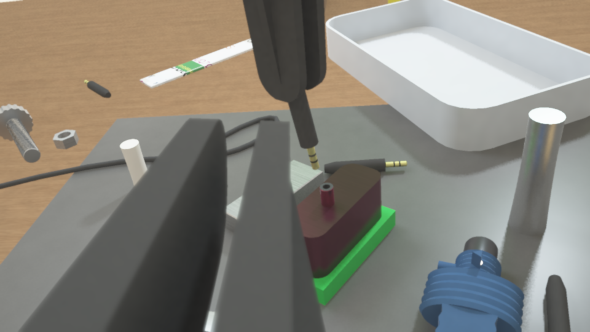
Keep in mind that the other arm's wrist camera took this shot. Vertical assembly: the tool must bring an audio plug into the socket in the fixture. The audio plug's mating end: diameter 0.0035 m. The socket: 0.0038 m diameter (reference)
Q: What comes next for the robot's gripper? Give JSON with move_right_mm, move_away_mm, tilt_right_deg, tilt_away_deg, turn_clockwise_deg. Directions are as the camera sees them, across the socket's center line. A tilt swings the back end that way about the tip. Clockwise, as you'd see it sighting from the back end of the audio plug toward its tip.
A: {"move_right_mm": 4.0, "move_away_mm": 3.0, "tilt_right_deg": 8, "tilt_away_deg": 1, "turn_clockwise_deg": 0}

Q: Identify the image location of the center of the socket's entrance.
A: x=326, y=186

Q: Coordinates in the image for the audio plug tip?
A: x=316, y=168

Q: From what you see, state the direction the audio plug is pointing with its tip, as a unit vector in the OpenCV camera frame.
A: [0.24, 0.80, 0.55]

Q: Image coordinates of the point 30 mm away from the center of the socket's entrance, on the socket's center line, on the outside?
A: x=321, y=132

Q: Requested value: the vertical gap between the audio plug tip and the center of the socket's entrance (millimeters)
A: 13

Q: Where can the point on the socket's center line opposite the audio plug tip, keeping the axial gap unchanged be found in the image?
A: x=324, y=163

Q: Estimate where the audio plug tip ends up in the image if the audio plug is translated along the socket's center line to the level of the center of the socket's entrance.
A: x=318, y=191

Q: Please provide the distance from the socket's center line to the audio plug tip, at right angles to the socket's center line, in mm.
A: 5
